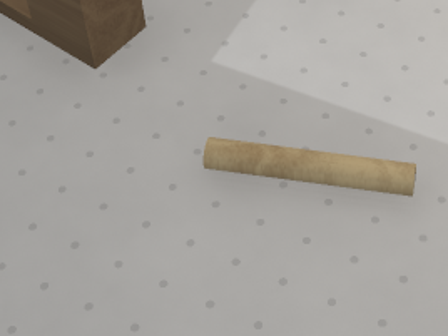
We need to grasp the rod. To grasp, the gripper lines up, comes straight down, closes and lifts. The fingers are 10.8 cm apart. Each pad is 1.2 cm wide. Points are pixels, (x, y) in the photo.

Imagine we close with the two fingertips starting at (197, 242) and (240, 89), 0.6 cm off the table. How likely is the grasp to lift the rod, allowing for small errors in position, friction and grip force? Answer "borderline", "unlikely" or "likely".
likely
